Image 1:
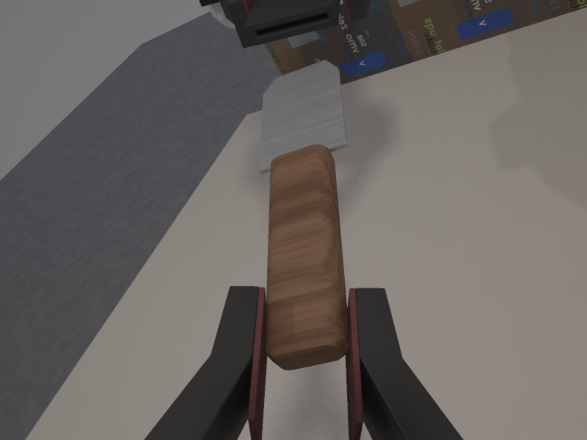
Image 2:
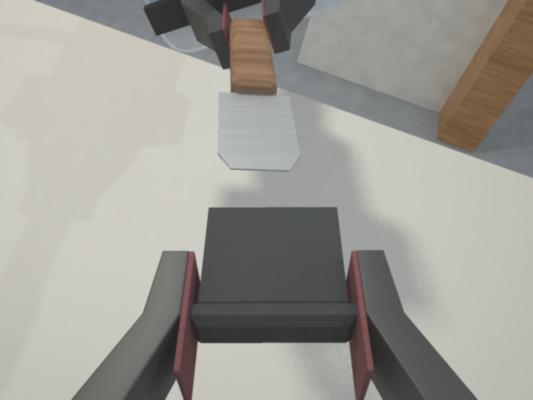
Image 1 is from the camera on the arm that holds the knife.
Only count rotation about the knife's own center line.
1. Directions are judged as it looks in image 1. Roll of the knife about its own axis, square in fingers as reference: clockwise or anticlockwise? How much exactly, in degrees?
22° anticlockwise
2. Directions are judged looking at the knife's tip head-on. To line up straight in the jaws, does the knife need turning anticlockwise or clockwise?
anticlockwise
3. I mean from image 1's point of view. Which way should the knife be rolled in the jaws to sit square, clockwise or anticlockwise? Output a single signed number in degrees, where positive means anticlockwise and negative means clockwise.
-22
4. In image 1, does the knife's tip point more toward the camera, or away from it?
away
